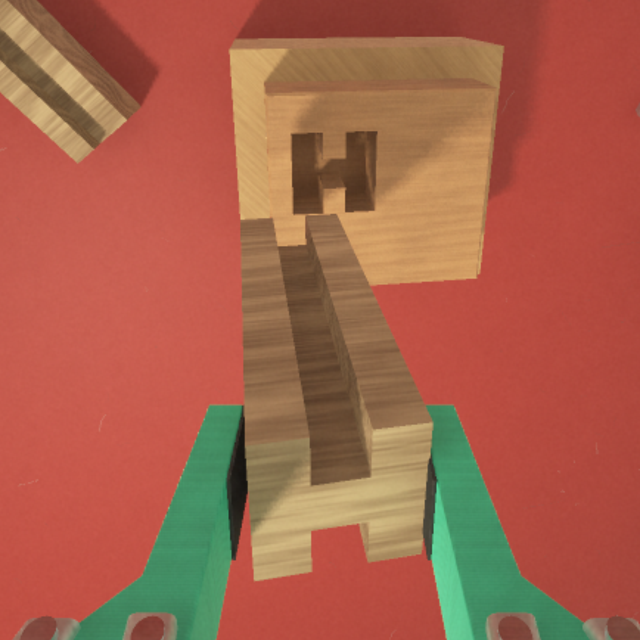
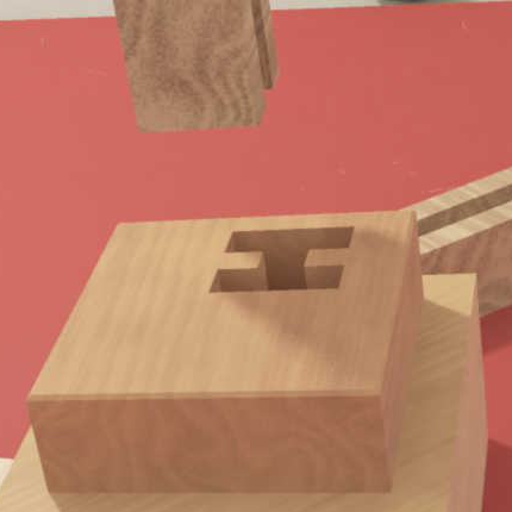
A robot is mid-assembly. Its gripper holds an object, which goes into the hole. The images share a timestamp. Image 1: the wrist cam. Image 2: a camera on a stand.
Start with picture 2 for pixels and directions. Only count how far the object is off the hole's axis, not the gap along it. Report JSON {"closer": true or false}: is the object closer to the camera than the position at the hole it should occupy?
{"closer": false}
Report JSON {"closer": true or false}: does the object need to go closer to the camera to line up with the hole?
{"closer": true}
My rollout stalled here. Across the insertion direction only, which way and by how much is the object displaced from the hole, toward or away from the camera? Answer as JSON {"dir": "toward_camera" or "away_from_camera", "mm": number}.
{"dir": "away_from_camera", "mm": 27}
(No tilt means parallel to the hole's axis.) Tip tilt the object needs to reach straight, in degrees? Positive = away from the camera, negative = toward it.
-2°
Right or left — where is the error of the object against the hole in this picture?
Left
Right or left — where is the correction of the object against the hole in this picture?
Right
